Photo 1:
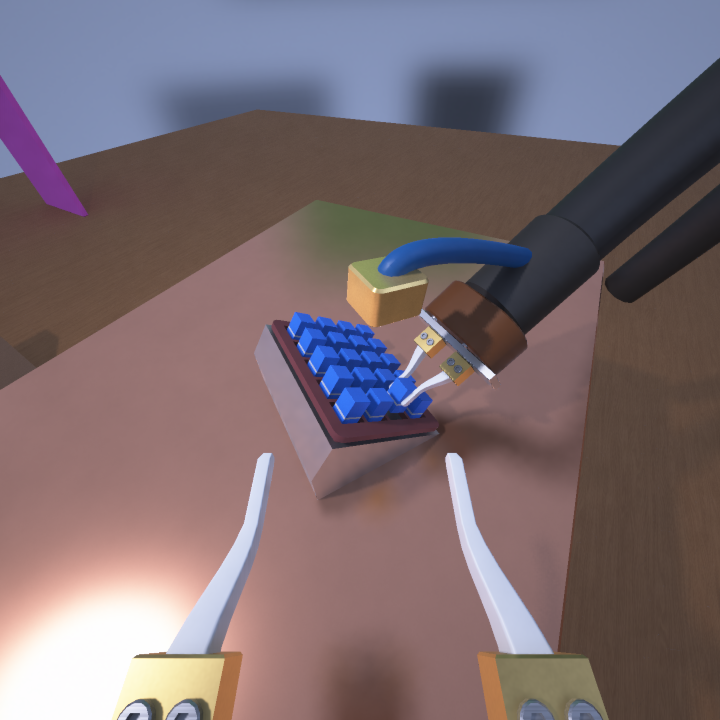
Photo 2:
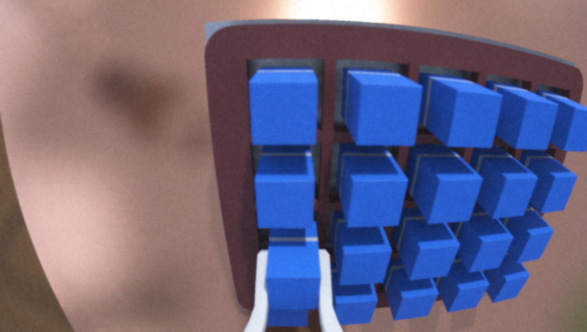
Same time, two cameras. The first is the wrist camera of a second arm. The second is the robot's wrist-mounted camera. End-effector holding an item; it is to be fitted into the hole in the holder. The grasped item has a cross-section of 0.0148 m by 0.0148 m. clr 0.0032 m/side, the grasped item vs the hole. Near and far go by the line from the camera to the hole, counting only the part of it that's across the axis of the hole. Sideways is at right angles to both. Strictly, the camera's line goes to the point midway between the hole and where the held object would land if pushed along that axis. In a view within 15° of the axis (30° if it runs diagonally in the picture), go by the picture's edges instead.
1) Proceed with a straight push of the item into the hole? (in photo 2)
Yes. It's lined up and straight, so guide it straight in.
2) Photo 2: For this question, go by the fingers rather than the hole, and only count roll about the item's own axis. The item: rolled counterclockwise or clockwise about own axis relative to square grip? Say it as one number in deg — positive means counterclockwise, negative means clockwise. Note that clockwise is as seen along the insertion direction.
0.0
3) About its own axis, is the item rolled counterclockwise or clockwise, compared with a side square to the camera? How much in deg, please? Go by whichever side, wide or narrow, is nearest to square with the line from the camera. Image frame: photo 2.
0.0°
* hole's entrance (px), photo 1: (392, 409)
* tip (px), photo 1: (392, 406)
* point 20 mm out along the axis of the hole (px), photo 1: (405, 392)
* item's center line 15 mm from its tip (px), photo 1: (401, 393)
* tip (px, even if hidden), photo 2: (293, 238)
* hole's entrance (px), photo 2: (287, 235)
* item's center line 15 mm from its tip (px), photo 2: (293, 269)
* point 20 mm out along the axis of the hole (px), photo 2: (286, 277)
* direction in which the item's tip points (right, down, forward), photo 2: [0.00, -0.44, 0.90]
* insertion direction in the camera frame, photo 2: [0.00, -0.45, 0.90]
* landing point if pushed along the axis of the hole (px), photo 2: (293, 234)
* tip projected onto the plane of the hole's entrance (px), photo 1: (391, 408)
